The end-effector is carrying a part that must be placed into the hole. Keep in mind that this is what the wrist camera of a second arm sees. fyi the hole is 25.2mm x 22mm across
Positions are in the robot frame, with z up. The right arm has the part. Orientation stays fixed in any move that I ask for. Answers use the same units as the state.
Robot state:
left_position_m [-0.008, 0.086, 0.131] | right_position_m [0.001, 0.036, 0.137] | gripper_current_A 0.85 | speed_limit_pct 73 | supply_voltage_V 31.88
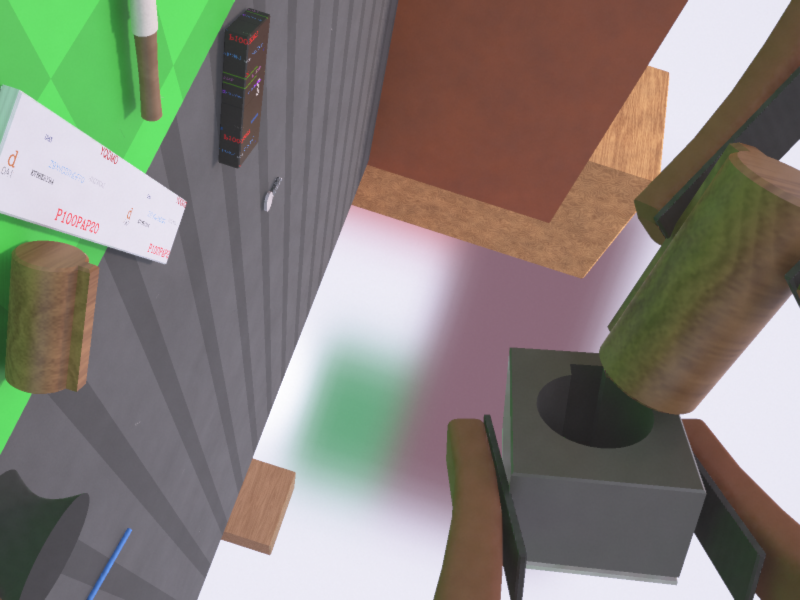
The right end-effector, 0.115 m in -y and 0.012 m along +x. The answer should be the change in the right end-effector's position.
[0.012, -0.115, 0.000]
